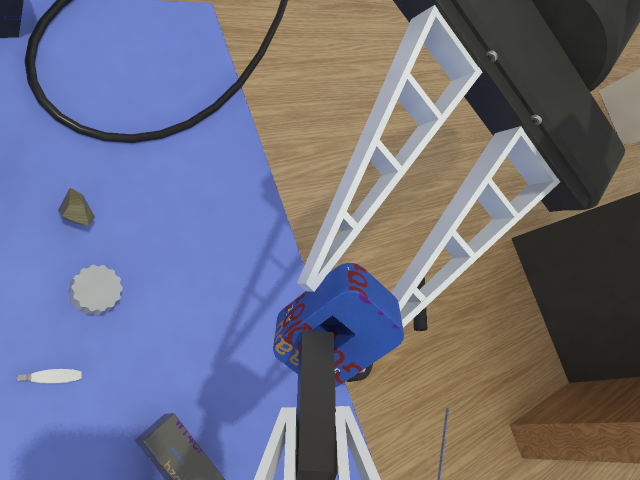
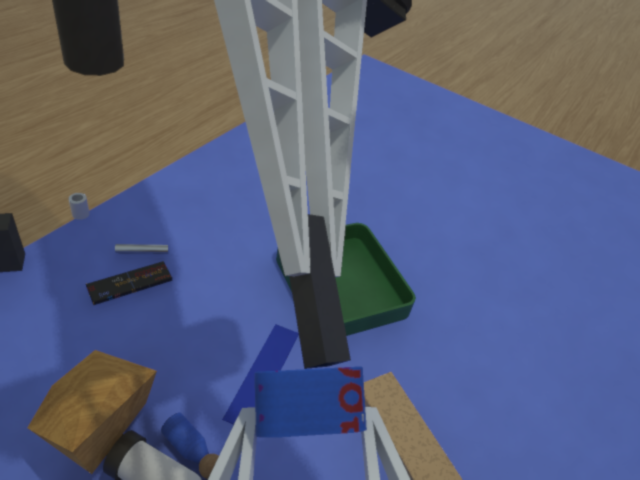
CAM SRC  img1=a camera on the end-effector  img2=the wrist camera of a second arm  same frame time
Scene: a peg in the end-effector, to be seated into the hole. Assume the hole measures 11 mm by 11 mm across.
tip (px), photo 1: (316, 341)
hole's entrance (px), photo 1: (331, 334)
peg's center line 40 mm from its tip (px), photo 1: (315, 458)
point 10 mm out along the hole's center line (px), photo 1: (331, 356)
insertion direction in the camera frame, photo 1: [0.02, -0.51, 0.86]
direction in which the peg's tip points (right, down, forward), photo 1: [0.00, -0.63, 0.77]
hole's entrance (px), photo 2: (321, 368)
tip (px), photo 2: (327, 364)
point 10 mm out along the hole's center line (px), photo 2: (319, 333)
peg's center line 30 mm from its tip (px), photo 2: (310, 268)
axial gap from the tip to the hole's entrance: 1.0 mm
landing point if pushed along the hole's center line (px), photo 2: (327, 368)
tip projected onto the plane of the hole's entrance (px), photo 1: (316, 339)
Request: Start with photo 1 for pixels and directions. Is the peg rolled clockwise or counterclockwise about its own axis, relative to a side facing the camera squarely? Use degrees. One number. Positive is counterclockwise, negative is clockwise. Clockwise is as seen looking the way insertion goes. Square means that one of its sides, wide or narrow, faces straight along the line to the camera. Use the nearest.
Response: -7
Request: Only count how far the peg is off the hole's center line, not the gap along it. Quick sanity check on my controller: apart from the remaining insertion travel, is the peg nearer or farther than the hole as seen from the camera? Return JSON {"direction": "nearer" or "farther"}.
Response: {"direction": "farther"}
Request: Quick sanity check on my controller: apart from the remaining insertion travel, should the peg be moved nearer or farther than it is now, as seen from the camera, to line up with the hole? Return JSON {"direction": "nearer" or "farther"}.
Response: {"direction": "nearer"}
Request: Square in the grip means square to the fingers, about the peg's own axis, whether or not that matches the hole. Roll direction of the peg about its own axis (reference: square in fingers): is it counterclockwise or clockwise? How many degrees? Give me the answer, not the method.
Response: clockwise, 8 degrees
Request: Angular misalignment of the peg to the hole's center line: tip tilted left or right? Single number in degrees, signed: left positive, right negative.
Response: 1
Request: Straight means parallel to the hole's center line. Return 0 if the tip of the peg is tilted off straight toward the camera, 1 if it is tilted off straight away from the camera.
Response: 0
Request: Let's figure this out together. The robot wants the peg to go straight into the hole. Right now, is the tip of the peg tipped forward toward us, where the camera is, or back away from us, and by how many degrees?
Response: Forward toward us, 8 degrees.
